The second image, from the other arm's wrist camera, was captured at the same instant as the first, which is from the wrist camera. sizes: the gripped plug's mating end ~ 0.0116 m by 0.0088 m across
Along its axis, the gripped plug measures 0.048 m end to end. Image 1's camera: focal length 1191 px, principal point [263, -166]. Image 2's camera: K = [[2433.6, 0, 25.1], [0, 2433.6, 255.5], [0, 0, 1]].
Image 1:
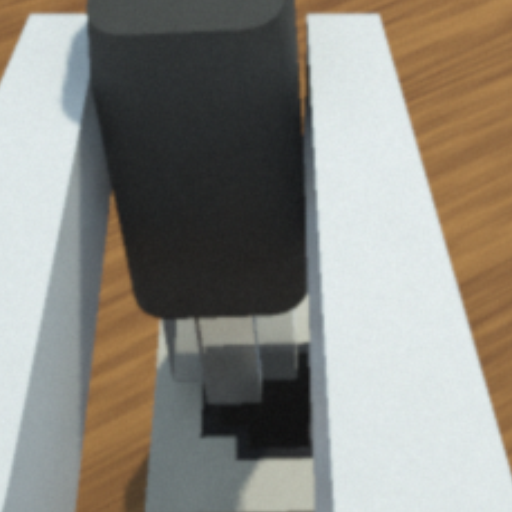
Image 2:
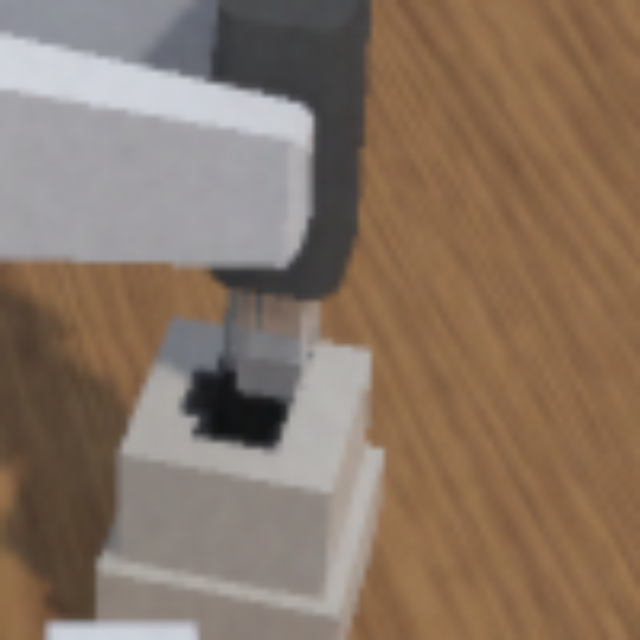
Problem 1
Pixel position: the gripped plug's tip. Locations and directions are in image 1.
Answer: [236, 349]

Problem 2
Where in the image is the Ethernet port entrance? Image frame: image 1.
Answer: [277, 388]

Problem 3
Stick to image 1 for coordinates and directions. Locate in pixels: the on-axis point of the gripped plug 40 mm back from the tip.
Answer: [197, 45]

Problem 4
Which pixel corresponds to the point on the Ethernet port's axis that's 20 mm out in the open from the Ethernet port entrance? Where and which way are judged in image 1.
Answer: [267, 254]

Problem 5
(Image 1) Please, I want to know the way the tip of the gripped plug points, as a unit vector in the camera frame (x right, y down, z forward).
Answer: [0.06, 0.82, 0.56]

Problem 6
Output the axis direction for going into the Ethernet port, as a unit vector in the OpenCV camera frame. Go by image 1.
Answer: [0.05, 0.83, 0.55]

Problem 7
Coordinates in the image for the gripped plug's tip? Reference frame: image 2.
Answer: [279, 364]

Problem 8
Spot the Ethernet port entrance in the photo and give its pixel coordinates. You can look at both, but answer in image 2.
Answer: [248, 401]

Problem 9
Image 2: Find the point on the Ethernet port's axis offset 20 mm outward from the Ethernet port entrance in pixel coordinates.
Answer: [254, 256]

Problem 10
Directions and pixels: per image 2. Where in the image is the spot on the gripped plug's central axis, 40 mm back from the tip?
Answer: [291, 52]

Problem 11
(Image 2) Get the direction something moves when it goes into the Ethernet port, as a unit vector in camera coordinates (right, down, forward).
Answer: [0.03, 0.78, 0.62]

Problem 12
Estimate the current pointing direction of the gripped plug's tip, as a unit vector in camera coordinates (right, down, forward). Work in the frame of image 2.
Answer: [0.03, 0.79, 0.61]

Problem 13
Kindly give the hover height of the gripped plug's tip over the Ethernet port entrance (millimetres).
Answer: 2.6 mm

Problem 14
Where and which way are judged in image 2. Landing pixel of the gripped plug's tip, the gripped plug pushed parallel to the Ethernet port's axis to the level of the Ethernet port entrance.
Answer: [278, 382]

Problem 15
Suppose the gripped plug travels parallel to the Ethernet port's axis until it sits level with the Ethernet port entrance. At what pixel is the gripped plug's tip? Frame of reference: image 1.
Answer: [237, 365]

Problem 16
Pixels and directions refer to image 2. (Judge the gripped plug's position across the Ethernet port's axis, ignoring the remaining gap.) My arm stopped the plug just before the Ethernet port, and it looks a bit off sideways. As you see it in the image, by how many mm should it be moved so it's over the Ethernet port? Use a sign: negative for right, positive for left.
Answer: +3.1 mm

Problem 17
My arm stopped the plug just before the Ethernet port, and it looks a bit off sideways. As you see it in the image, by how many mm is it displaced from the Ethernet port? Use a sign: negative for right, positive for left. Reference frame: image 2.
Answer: -3.1 mm

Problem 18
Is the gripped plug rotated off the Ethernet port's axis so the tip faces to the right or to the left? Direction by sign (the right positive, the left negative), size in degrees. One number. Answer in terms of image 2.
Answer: +1

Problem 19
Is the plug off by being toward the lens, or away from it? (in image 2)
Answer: Away from the lens, 3.3 mm.

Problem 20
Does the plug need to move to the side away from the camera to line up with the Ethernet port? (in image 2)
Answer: No

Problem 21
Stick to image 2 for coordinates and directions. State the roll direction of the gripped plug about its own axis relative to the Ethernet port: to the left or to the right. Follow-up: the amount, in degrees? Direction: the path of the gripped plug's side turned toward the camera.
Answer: 0°

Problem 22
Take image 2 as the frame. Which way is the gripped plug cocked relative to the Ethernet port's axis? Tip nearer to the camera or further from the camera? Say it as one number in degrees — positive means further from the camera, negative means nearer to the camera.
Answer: -1

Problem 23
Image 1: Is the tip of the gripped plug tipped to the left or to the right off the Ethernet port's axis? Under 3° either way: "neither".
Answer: neither
